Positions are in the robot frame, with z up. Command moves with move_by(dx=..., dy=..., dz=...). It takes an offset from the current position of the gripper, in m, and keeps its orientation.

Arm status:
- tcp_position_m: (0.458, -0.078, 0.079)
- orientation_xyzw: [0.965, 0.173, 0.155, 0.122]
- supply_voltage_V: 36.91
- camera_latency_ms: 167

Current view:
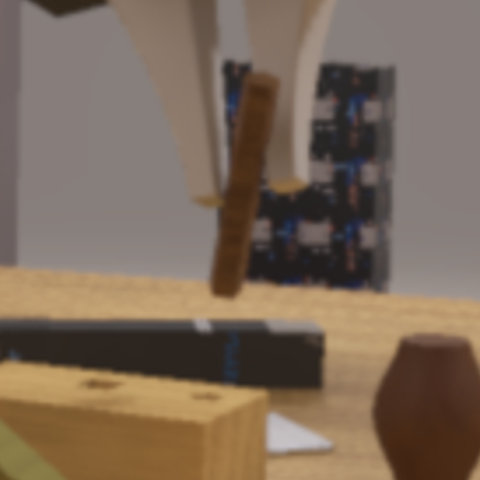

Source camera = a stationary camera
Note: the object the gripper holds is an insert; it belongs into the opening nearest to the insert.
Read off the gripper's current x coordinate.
0.458
